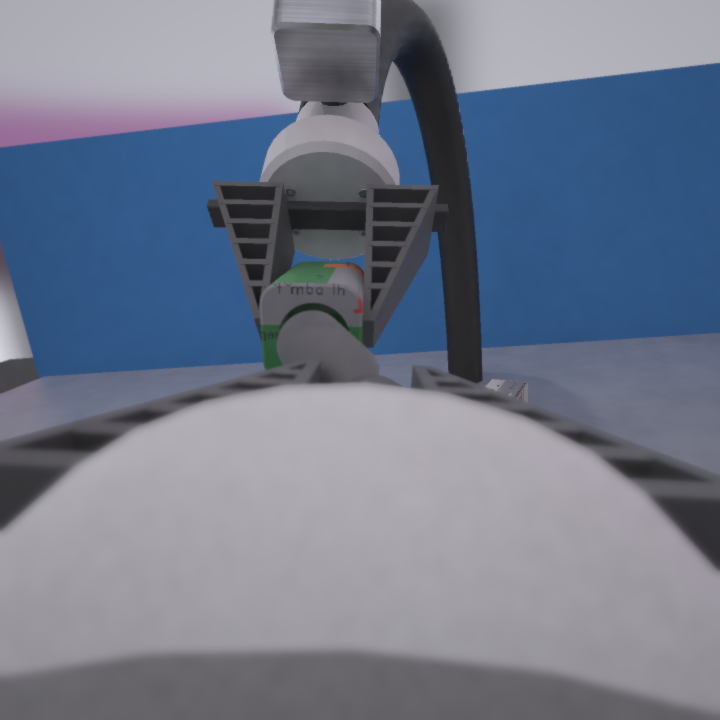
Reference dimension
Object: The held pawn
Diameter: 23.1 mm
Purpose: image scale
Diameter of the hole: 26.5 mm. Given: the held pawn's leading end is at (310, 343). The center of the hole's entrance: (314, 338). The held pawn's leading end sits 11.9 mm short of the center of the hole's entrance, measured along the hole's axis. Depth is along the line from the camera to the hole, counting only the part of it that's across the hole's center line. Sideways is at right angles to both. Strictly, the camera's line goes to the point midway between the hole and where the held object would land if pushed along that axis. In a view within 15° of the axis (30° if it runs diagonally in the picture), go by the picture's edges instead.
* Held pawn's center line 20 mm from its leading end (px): (326, 362)
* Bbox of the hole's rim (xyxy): [278, 302, 350, 372]
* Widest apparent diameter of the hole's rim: 73 px
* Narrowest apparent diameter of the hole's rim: 68 px
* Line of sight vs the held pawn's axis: 22°
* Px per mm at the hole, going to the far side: 2.6
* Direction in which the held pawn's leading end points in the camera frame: [-0.34, -0.32, 0.88]
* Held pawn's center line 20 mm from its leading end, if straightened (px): (301, 362)
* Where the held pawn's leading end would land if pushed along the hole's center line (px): (315, 333)
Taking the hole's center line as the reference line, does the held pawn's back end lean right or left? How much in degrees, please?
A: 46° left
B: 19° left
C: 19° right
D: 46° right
C
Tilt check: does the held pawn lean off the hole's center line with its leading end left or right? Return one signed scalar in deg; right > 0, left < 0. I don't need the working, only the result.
-19
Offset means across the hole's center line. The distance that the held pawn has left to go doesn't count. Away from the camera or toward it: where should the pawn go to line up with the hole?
Away from it
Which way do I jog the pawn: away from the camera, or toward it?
away
